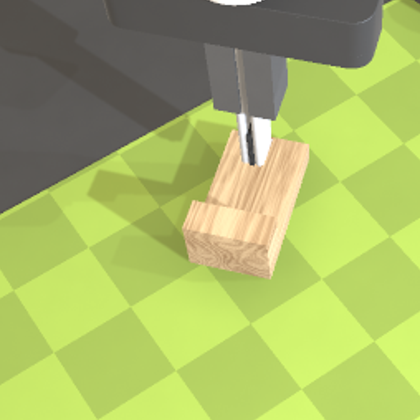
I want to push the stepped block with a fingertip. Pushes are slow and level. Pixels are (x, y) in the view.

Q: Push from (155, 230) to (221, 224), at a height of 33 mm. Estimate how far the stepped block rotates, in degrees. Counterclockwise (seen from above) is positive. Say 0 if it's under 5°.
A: 21
